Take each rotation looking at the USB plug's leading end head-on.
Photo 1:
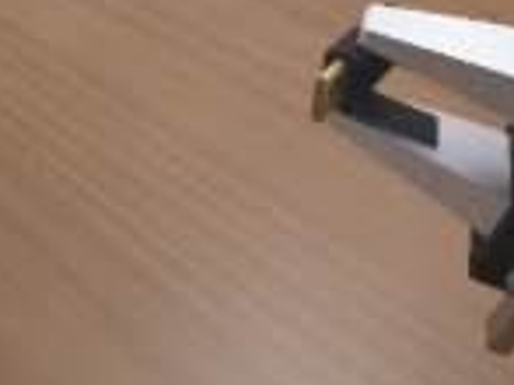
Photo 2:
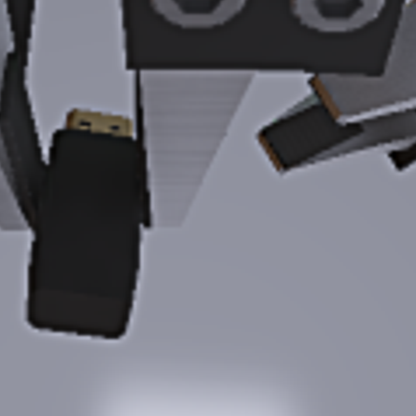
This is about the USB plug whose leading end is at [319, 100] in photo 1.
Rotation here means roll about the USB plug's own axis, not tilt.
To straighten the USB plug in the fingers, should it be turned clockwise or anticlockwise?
Clockwise
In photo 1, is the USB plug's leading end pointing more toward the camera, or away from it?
Toward
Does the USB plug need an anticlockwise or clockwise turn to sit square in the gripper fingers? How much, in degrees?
13° clockwise
